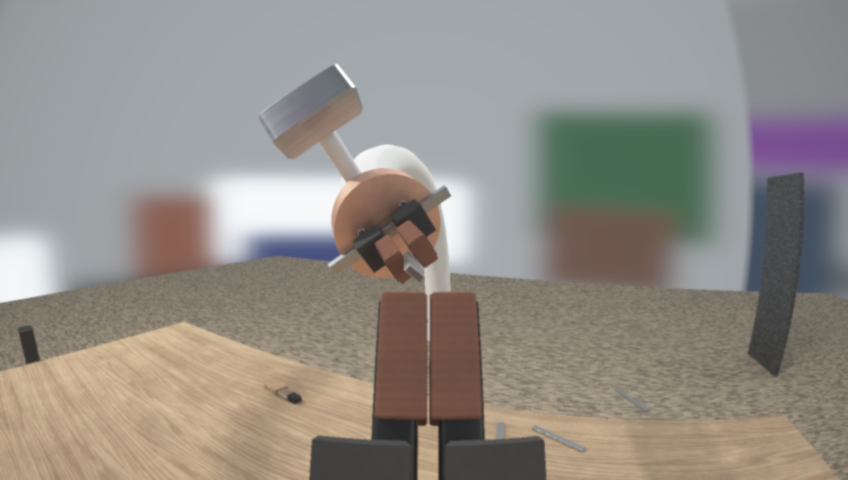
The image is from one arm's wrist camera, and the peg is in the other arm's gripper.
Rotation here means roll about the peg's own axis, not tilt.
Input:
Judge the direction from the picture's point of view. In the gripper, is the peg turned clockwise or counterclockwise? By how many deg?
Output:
counterclockwise, 16 degrees
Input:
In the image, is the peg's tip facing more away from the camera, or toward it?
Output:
toward
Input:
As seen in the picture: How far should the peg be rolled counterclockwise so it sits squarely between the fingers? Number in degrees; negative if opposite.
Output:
-16
